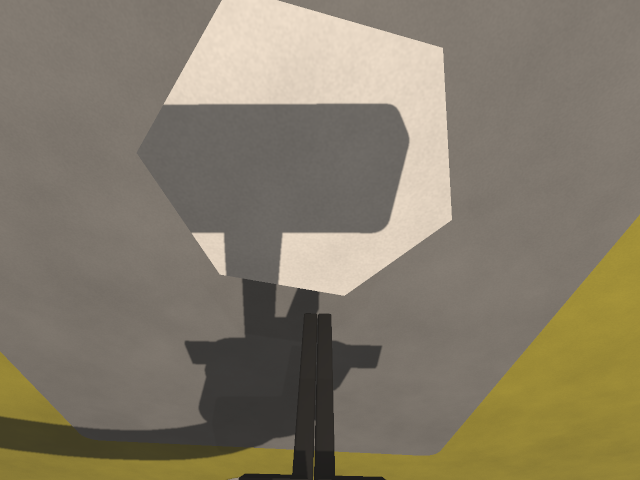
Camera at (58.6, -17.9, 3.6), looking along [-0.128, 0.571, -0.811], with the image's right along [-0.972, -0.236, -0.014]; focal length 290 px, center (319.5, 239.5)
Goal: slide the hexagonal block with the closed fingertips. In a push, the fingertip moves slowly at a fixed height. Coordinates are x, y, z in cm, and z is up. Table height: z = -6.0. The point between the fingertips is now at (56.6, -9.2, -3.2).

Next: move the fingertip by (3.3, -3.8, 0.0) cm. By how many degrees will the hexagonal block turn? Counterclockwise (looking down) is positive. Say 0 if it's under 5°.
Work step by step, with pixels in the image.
The push goes from (317, 326) to (235, 224).
In the image, it goes mostly up.
The center of mass is at (308, 161). Projected to the push's height, it's at (306, 177).
The push's line passes left of the center of mass.
Pushing up, left of the center of mass, turns it clockwise.
Answer: -26
